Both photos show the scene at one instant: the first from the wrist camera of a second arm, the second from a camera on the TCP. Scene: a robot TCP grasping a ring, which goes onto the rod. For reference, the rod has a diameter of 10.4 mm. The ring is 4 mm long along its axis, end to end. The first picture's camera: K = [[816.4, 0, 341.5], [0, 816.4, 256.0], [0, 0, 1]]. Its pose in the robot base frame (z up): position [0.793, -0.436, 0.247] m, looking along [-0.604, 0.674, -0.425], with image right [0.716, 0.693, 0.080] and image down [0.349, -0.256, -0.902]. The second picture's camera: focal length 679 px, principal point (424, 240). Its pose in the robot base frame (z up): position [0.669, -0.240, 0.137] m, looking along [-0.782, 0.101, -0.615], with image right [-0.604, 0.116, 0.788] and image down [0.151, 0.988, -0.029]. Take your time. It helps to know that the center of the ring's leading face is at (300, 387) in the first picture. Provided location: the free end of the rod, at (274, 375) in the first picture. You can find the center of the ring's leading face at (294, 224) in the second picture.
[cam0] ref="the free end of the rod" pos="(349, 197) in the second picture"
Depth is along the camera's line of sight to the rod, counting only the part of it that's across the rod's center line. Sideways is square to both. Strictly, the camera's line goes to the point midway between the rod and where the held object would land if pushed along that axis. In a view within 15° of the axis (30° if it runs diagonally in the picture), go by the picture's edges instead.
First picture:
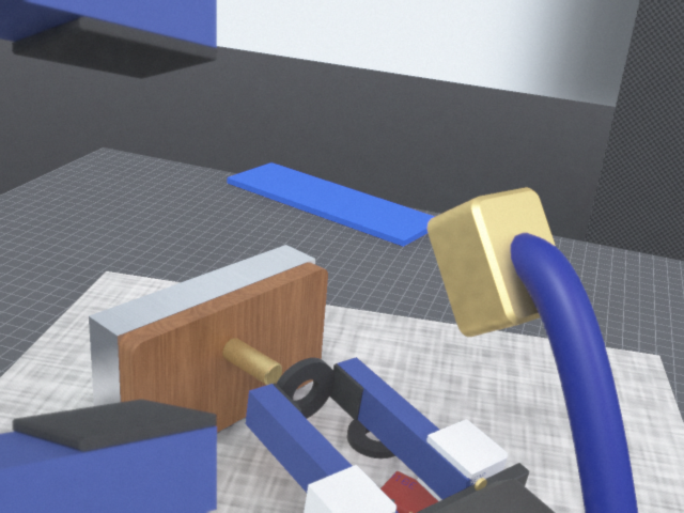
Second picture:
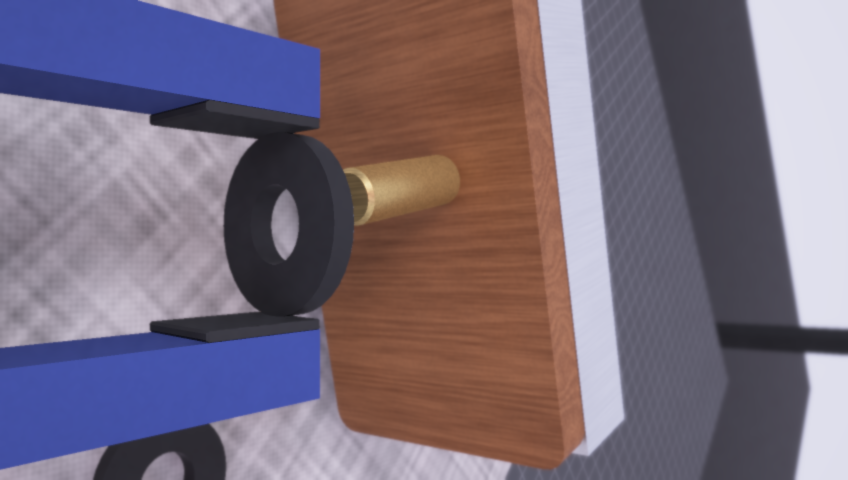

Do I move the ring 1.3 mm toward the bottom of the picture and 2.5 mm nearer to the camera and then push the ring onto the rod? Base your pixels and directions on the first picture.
No. Swing the ring's rear end 10 degrees toward the top of the picture and 5 degrees further from the camera, pivoting on its leading end. Then make that move, and guide it straight on.
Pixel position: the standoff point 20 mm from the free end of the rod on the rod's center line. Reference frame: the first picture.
(308, 395)
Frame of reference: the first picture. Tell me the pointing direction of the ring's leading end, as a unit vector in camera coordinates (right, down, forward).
[-0.60, -0.44, 0.67]
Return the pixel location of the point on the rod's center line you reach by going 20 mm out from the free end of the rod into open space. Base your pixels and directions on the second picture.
(260, 214)
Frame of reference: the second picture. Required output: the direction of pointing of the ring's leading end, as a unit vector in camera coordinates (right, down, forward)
[0.67, 0.00, 0.75]
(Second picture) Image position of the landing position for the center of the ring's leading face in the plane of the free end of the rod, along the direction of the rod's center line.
(348, 212)
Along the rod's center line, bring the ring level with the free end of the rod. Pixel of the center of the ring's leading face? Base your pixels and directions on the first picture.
(279, 374)
